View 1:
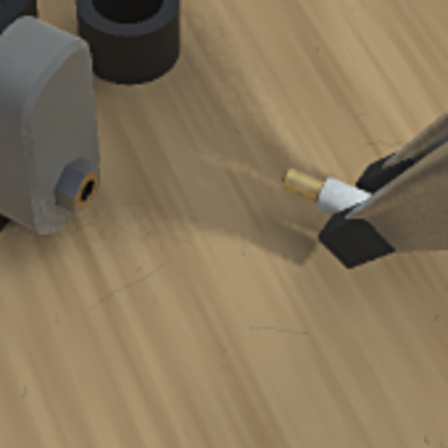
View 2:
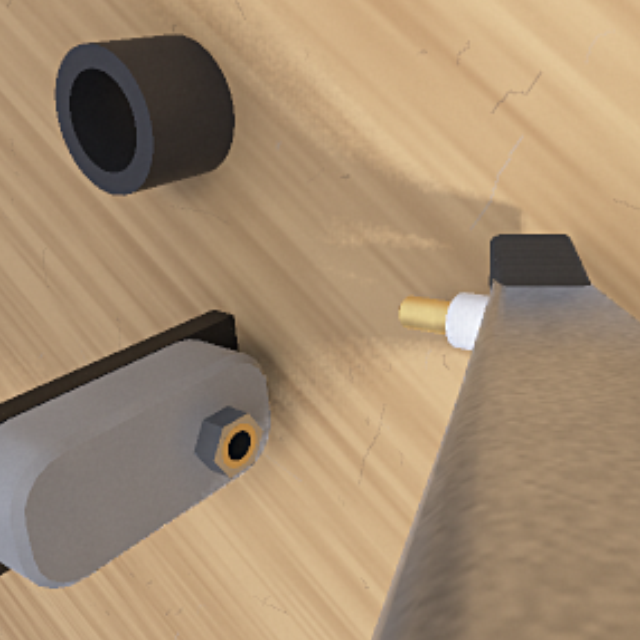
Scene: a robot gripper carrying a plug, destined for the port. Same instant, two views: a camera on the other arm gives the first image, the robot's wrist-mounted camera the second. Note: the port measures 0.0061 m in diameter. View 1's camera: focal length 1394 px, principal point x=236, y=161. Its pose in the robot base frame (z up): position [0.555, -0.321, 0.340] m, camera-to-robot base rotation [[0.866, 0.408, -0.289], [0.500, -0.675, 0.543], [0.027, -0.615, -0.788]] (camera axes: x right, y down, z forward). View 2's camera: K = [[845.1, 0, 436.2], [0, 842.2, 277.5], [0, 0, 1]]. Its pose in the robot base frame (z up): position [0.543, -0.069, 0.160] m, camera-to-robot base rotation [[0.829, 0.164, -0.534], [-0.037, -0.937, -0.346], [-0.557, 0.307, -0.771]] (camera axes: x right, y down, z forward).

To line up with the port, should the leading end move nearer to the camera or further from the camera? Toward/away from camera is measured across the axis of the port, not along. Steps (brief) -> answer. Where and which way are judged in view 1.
View 1: leading end at x=284, y=177, port at x=87, y=190
View 2: leading end at x=405, y=311, port at x=239, y=445
Let g be the gap along the axis, d the offset away from view 1's camera, and s the offset downward in view 1
s ≈ -24.6 mm
In view 1 it looks 43.6 mm out along the axis: 0.93 g + 0.37 d + 0.01 s = 43.6
In view 2 it looks -29.9 mm across the axis (down is positive): -0.97 d + 0.26 s = -29.9
Solving: g = 37.5 mm, d = 24.2 mm
Answer: nearer
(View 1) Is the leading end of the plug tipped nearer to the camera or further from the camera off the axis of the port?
nearer
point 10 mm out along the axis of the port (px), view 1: x=121, y=207
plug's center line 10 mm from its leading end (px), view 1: x=320, y=192
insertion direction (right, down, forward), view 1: [-0.87, -0.41, 0.29]
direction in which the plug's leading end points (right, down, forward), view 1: [-0.89, -0.37, 0.25]
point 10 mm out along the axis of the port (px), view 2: x=276, y=459
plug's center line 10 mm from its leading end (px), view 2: x=455, y=319
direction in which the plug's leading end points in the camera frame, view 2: [-0.83, -0.11, 0.55]
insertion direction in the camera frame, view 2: [-0.83, -0.16, 0.53]
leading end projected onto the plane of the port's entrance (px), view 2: x=245, y=274
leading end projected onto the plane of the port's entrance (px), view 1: x=160, y=118
